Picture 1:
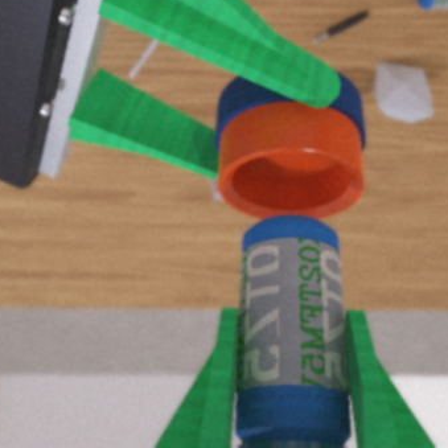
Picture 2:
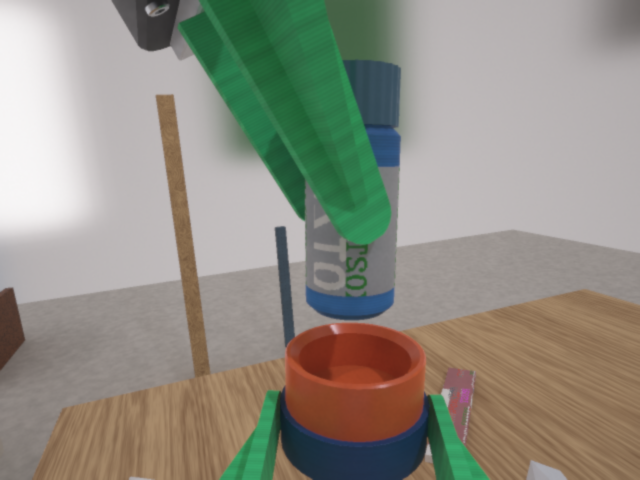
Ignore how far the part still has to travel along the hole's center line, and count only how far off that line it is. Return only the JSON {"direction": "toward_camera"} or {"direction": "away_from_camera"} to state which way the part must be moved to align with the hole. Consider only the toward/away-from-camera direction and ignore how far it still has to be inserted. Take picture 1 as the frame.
{"direction": "away_from_camera"}
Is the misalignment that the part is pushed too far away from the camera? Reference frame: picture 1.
No
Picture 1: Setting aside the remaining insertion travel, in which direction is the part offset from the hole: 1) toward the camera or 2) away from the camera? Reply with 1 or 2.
1
